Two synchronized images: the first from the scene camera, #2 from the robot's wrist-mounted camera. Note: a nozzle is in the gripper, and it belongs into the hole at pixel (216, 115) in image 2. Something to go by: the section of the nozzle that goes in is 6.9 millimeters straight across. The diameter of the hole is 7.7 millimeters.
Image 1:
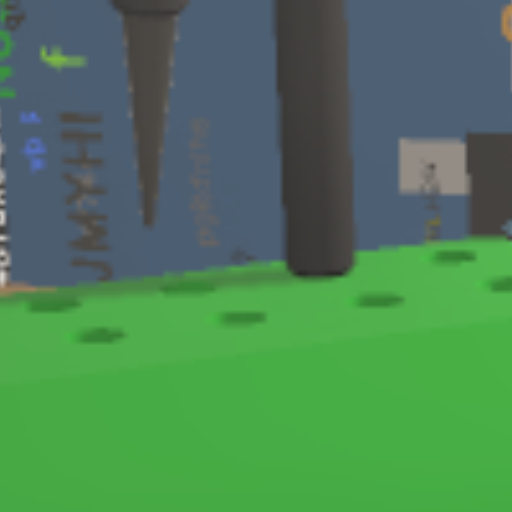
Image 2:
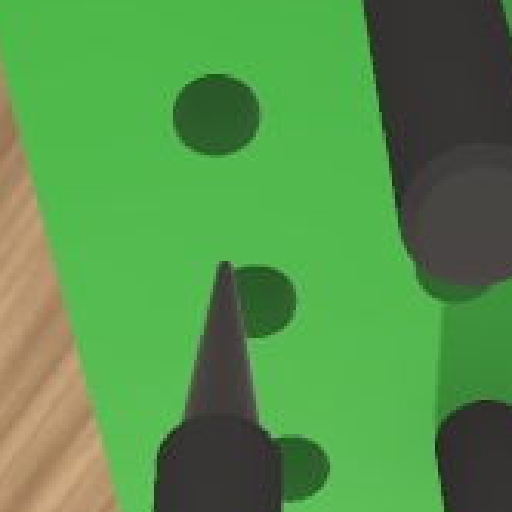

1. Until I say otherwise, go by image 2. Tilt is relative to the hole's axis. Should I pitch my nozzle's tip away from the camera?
Yes.
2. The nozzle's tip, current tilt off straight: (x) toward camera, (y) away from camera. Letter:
x
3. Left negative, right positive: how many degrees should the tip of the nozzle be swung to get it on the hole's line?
-2°
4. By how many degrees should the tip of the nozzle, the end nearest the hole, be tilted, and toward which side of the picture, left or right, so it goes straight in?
2° to the left
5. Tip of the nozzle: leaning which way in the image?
Right
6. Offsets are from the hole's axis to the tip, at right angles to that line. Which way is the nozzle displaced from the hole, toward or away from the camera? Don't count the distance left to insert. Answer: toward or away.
away
